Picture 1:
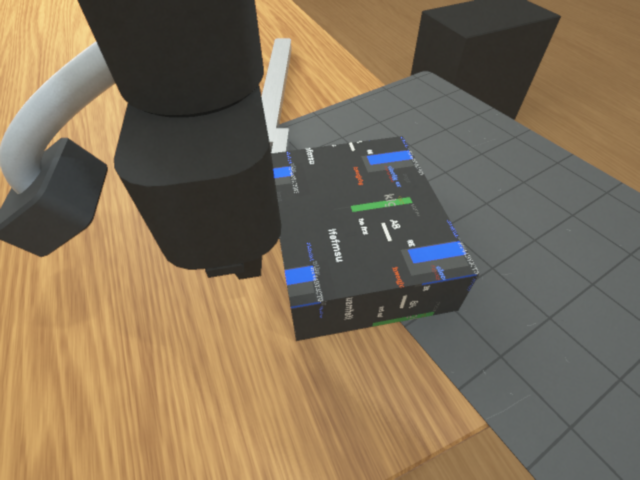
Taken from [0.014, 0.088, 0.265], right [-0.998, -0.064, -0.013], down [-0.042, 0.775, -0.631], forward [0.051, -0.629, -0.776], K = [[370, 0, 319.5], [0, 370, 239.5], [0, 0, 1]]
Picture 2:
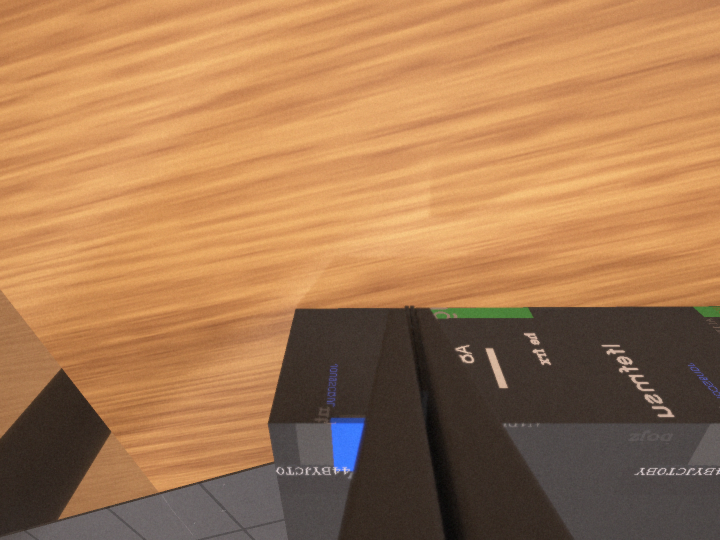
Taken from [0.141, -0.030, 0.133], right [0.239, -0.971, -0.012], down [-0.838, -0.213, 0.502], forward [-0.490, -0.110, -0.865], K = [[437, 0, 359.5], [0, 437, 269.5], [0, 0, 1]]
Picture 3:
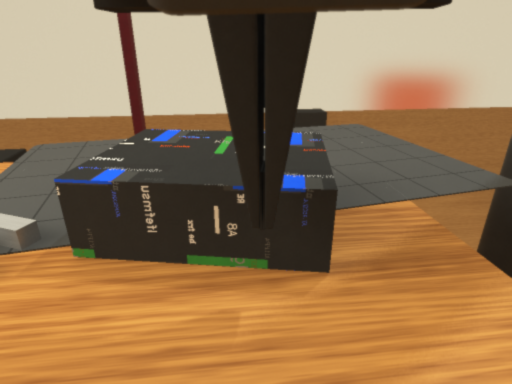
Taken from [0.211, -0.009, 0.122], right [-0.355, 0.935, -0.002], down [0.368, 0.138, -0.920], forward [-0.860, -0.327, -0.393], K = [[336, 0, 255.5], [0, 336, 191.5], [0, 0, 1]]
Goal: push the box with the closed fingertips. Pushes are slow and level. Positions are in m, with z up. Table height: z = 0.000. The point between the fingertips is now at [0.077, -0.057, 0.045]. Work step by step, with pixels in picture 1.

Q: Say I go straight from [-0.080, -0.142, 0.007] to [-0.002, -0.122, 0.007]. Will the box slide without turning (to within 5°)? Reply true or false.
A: Center of mass: [355, 226]
Path: [441, 227] to [356, 240]
The line of the push goes through the center of mass.
That leaves almost no lever to turn it.
Answer: true
